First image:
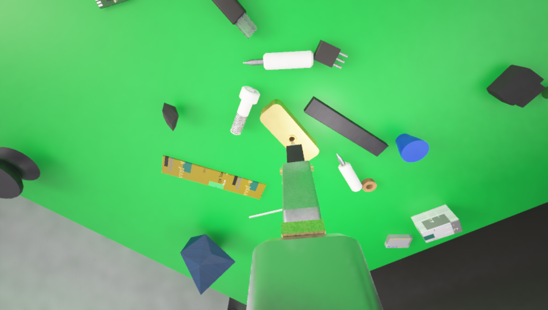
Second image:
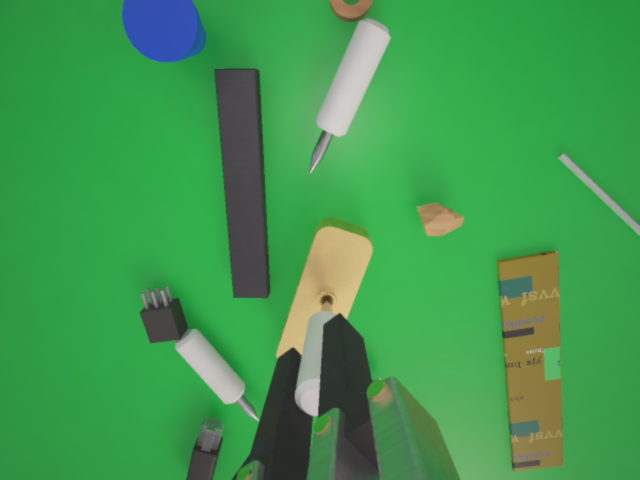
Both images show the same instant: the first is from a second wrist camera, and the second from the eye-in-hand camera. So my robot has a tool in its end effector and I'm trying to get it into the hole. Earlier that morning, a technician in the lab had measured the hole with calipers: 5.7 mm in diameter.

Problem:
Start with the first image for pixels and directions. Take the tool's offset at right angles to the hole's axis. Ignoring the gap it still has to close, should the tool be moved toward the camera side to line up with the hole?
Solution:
Yes
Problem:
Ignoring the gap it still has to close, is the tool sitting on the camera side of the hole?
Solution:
No
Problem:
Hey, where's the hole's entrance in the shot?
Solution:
(292, 139)
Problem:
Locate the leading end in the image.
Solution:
(292, 140)
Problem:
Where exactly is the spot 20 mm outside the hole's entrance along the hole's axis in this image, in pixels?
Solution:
(293, 149)
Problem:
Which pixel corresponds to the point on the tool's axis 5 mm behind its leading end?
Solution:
(292, 142)
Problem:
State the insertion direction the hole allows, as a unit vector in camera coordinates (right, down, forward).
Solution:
[0.02, -0.54, 0.84]
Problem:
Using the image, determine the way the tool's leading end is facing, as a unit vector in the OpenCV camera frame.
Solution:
[0.03, -0.52, 0.85]
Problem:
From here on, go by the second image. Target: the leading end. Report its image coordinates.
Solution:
(327, 301)
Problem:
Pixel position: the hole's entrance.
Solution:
(326, 301)
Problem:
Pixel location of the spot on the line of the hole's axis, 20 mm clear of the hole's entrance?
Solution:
(325, 324)
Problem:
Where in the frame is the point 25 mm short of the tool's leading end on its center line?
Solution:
(324, 331)
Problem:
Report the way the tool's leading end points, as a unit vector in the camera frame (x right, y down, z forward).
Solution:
[0.06, -0.32, 0.94]
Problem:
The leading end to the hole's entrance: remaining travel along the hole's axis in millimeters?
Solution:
1 mm
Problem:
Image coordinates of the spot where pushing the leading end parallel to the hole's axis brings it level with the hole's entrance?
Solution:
(327, 299)
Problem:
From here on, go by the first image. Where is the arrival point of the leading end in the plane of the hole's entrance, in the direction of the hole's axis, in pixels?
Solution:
(292, 140)
